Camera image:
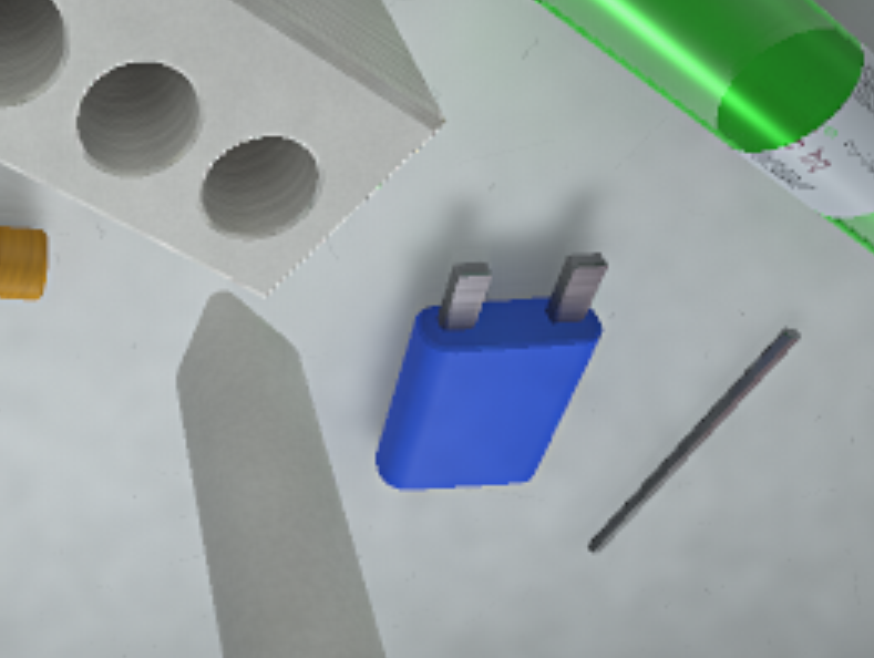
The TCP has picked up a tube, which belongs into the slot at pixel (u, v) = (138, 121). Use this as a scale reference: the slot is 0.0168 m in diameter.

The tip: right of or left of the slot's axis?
Right
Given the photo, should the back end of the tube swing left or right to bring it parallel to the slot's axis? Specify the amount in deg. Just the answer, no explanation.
0°
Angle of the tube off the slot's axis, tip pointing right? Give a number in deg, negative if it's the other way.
0
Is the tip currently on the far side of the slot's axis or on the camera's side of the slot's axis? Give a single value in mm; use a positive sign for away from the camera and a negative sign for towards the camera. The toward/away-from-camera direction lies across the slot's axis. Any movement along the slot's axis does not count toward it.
11.6
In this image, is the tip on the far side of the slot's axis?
Yes
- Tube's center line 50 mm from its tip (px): [298, 642]
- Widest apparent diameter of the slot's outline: 125 px
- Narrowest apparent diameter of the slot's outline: 106 px
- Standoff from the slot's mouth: 26.8 mm
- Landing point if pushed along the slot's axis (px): [193, 179]
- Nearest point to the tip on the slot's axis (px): [159, 242]
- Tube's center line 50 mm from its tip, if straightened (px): [298, 642]
